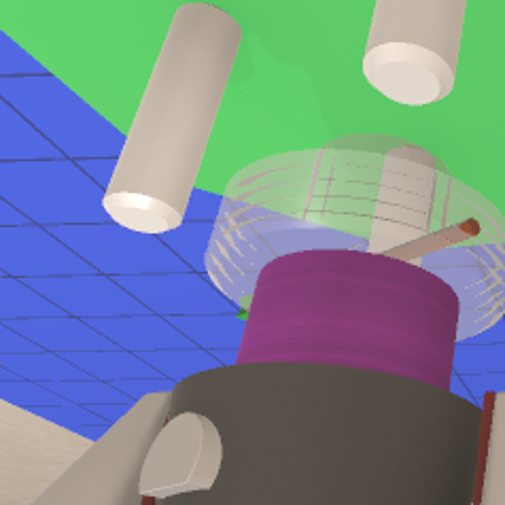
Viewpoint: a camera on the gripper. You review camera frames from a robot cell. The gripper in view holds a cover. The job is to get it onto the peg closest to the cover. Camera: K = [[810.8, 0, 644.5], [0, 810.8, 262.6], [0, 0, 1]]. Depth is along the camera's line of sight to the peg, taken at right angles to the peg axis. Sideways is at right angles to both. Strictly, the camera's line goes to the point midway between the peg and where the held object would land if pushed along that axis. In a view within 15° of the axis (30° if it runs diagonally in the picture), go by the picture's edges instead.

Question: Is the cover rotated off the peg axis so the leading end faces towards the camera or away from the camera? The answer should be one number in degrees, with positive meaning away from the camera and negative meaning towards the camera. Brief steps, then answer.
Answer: If it were straight, the cover would be seen about 57° from end-on
It's seen about 57° from end-on
Its back end leans 57 - 57 = 0°
Final answer: 0
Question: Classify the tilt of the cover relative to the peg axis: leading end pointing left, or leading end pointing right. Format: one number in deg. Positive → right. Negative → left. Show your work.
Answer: Leading end at [385, 172]
30 mm back along its center line: [349, 361]
If it were straight, that would be at [349, 361]
The difference has a component of 0.0 px right
At about 8.11 px/mm, that's 0.0 / 8.11 = 0.0 mm
Its back end leans asin(0.0 / 30) = 0° that way
Final answer: 0
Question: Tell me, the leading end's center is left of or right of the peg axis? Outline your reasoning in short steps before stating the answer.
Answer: Leading end at [385, 172], peg at [407, 83]
Gap along the axis ≈ 18.7 mm
Pushed straight on, it lands at [403, 76]
Its miss has a component of 4.8 px left
Scale that way ≈ 6.58 px/mm
Offset = 4.8 / 6.58 = 0.7 mm
Final answer: left
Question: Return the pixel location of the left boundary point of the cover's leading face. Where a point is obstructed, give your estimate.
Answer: [316, 158]
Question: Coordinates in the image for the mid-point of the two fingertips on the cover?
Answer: [341, 396]
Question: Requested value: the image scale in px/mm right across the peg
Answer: 6.5
